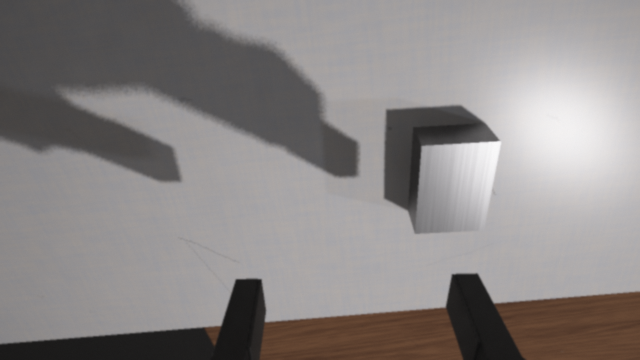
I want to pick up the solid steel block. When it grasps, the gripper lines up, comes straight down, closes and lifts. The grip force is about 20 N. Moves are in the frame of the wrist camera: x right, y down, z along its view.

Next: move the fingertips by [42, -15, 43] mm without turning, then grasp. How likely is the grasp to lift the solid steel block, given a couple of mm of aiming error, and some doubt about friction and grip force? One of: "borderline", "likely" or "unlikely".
unlikely

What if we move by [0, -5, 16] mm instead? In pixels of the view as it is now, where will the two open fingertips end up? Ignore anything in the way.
[269, 271] and [436, 267]

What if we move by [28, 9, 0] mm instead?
[338, 318] and [523, 314]

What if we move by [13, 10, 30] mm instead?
[302, 297] and [457, 294]
